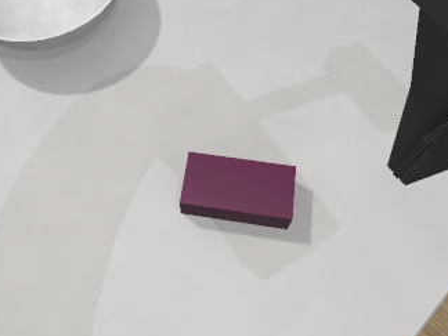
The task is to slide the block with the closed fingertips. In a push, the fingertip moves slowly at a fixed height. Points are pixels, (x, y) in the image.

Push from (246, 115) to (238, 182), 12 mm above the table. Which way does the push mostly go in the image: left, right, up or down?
down

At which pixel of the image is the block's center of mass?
(237, 190)

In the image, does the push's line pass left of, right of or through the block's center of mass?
Through it

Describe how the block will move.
It slides along with almost no turn.
